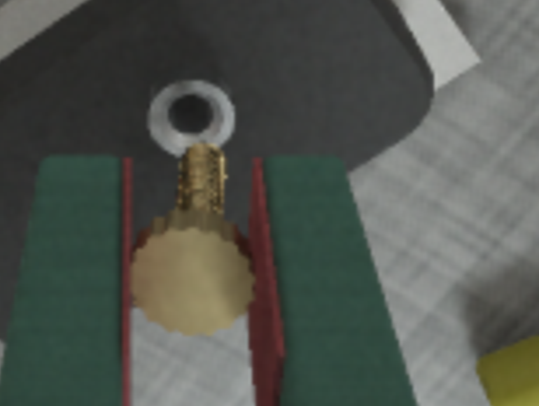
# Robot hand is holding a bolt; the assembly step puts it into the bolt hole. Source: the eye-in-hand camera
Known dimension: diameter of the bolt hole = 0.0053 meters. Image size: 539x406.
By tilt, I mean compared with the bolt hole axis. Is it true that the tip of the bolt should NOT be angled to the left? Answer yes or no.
no

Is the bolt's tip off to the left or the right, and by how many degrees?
The right, 6°

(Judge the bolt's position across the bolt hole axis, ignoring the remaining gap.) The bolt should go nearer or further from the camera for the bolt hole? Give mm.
Nearer, 2.1 mm.

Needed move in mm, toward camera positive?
2.1 mm

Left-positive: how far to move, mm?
0.9 mm

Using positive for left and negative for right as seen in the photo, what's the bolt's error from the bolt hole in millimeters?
-0.9 mm

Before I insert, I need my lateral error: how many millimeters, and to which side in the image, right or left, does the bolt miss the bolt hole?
0.9 mm, right
